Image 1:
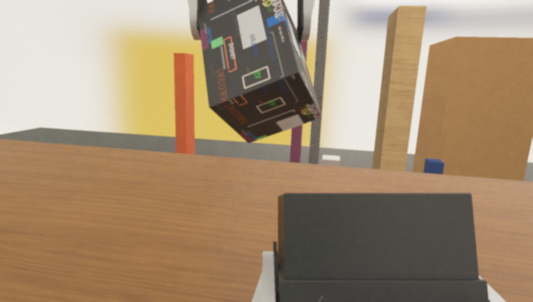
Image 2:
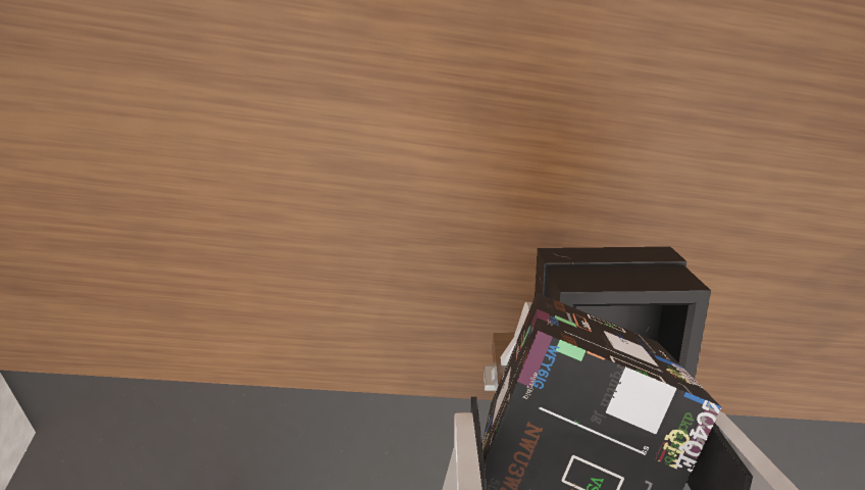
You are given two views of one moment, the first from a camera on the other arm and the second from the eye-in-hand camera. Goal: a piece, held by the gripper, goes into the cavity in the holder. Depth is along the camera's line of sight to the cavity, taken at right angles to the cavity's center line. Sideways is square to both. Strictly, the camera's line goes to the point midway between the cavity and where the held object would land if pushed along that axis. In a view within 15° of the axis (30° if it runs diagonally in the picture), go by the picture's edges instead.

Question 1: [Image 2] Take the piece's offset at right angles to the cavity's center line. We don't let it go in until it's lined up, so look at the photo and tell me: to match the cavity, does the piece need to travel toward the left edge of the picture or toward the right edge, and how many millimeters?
Toward the right edge, 21.7 mm
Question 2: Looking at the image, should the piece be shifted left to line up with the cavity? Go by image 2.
No
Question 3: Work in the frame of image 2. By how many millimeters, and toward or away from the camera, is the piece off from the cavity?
33.0 mm toward the camera.
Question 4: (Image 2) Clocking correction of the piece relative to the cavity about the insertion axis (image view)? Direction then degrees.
CCW 20 deg
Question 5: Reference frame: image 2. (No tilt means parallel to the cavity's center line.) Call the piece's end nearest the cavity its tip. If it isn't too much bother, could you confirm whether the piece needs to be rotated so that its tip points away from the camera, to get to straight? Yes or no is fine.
No
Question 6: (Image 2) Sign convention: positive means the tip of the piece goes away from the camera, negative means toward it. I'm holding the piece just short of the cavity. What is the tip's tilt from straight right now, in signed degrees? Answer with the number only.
20
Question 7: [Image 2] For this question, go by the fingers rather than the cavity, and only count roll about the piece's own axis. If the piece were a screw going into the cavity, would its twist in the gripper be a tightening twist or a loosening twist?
It would be a tightening twist of 22 degrees.
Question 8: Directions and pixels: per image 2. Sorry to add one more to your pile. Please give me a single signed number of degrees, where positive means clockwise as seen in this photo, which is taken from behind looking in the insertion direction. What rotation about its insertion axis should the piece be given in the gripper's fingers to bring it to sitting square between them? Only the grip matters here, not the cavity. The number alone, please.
-22
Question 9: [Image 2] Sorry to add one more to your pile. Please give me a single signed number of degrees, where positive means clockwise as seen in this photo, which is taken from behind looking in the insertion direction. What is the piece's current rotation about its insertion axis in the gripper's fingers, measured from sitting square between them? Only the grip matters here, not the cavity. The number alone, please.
22
